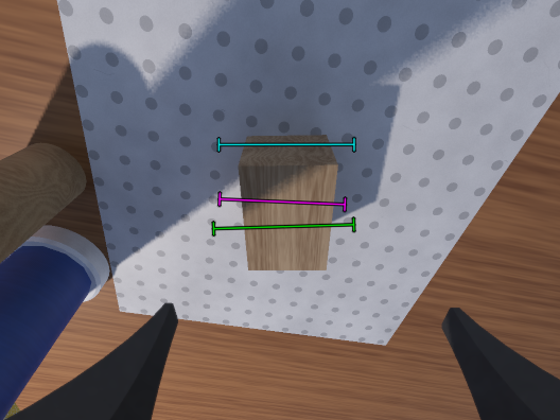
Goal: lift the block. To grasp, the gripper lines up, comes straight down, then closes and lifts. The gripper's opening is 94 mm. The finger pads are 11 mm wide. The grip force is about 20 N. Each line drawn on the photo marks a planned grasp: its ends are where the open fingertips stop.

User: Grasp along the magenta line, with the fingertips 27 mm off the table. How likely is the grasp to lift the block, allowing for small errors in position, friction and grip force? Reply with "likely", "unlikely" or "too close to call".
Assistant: likely
